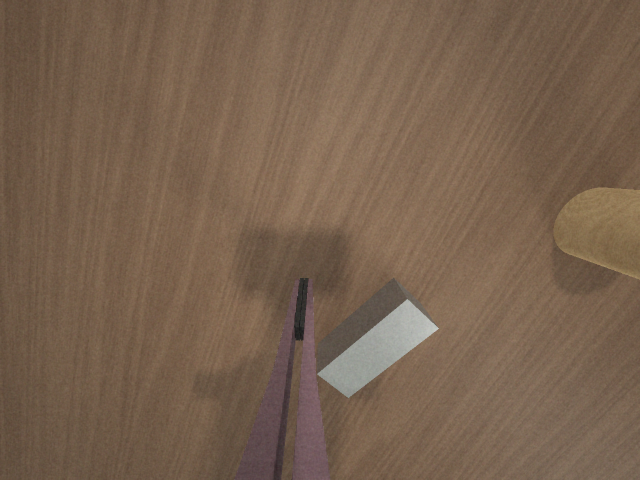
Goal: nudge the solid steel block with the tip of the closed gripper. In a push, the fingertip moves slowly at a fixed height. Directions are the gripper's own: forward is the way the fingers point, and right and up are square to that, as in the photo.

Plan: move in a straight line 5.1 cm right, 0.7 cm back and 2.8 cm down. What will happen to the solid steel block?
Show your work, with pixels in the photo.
The push goes from (304, 284) to (396, 330).
In the photo, it goes mostly right.
The center of mass is at (371, 336). Projected to the push's height, it's at (372, 341).
The push's line passes above the center of mass.
Pushing right, above the center of mass, turns it clockwise.
Answer: It slides, and turns clockwise by about 35° (seen from above).

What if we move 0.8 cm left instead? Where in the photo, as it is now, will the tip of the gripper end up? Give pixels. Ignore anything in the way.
(290, 284)

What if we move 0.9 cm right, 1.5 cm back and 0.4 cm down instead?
(321, 310)

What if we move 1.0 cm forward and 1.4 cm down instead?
(306, 291)
